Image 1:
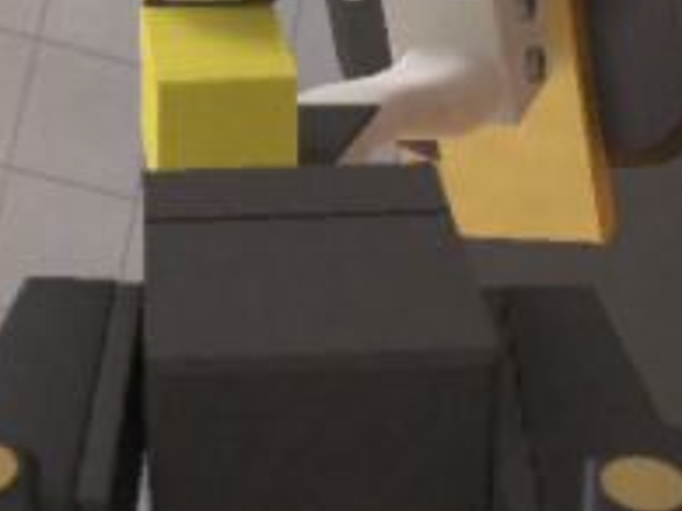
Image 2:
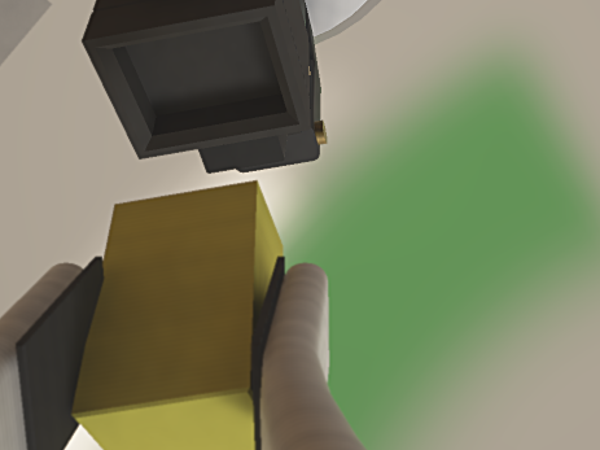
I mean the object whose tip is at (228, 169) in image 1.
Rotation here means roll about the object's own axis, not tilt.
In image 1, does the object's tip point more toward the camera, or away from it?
toward

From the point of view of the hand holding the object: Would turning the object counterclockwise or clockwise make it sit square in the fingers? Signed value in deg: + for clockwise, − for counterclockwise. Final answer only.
10
